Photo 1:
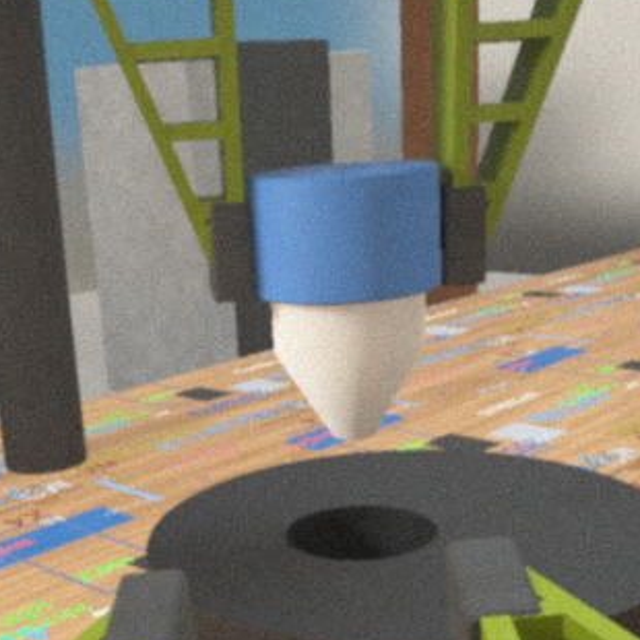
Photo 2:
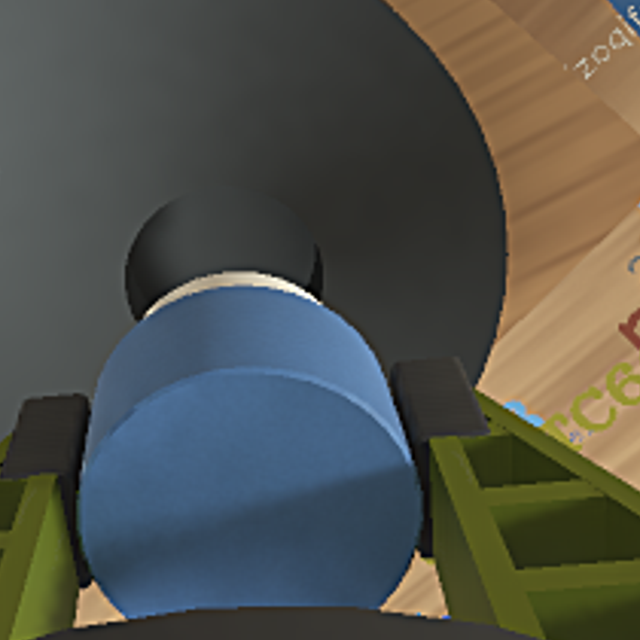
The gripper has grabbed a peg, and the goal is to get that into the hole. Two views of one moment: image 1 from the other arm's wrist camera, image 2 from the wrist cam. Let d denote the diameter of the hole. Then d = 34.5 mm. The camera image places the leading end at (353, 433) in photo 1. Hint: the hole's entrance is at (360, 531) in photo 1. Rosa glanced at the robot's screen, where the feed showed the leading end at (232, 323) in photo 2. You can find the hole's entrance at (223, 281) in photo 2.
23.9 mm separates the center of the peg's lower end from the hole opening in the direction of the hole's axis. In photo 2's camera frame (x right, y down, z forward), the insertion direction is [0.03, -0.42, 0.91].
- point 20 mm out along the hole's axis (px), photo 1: (357, 446)
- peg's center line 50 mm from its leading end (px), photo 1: (343, 195)
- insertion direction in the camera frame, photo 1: [0.06, 0.94, 0.34]
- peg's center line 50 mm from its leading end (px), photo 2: (247, 499)
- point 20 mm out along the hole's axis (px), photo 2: (225, 328)
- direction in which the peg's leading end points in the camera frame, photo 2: [0.02, -0.41, 0.91]
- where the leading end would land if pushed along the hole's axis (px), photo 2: (229, 267)
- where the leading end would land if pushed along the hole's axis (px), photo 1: (357, 535)
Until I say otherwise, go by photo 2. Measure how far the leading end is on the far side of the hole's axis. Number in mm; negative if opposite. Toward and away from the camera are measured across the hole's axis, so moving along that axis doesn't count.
-2.5
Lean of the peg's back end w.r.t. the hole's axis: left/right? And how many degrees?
right, 1°
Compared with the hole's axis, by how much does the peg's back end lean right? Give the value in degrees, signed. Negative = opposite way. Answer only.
1
